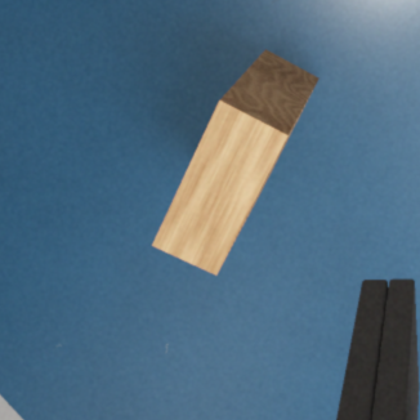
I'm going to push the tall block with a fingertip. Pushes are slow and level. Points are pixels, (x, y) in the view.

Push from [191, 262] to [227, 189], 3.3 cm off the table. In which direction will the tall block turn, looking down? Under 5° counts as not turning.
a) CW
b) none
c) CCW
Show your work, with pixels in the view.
In the view, it goes mostly up.
The center of mass is at [242, 154].
The push's line passes through the center of mass.
Pushing up, through the center of mass, slides it with almost no turn.
Answer: b
